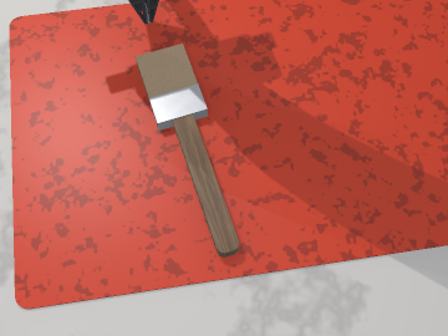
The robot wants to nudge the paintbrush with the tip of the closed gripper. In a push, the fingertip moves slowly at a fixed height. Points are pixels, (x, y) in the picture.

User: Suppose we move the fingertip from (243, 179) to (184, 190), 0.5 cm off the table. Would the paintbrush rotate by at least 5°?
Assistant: Yes
